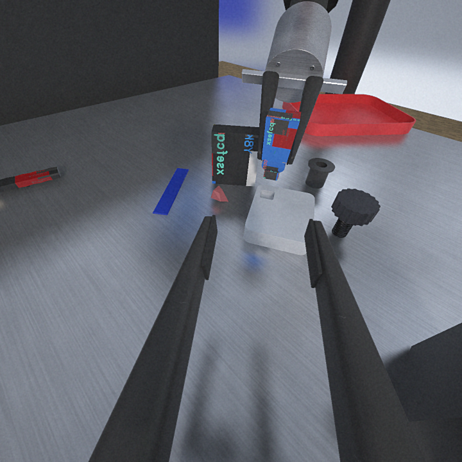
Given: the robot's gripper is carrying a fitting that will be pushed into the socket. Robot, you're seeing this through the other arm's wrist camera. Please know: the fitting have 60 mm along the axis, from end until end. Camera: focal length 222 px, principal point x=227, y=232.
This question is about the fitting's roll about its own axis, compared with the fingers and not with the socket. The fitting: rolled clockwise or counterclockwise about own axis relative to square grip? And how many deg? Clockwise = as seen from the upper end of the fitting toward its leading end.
Unclear from this view: somewhere between 15 degrees clockwise and 15 degrees counterclockwise. I'd look again from closer, or from another side.
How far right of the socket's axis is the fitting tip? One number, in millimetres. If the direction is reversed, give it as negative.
0.0
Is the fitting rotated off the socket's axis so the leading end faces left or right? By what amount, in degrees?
0 degrees
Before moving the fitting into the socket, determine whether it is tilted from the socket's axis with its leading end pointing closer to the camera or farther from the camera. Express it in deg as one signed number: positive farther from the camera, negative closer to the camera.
0
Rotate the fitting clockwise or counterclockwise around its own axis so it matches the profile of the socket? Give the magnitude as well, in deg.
Unclear from this view: somewhere between 10 degrees clockwise and 20 degrees counterclockwise. I'd look again from closer, or from another side.
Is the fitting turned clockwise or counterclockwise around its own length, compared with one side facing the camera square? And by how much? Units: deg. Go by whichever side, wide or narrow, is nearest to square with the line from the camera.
Can't tell exactly from this view: somewhere between 23 degrees clockwise and 6 degrees counterclockwise. A closer look or another angle would help.
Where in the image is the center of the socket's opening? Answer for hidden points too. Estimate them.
x=267, y=194
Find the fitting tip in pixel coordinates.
x=271, y=175
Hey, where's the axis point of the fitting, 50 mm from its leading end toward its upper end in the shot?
x=281, y=127
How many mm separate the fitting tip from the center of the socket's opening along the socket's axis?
24.6 mm
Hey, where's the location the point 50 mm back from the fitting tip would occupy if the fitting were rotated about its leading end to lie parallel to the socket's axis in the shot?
x=281, y=127
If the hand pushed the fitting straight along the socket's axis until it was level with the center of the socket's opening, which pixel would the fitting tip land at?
x=267, y=194
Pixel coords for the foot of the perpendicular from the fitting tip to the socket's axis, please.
x=271, y=175
